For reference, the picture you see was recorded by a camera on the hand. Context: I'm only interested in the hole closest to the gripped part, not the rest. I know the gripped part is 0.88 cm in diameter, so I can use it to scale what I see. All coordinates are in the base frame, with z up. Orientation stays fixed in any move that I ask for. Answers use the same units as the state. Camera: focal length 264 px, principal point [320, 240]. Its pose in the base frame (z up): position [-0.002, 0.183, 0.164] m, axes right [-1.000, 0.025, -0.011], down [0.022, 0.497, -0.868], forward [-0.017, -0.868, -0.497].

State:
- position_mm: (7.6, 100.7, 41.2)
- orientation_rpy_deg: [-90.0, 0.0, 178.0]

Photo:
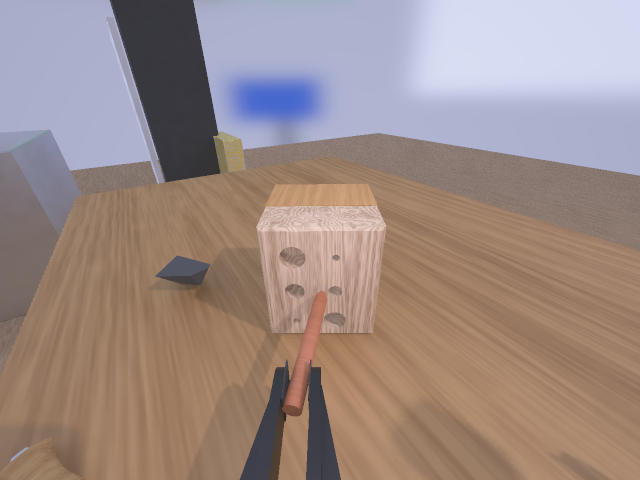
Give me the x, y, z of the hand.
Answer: (7.6, 100.7, 41.2)

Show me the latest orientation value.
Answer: [-90.0, 0.0, 178.0]
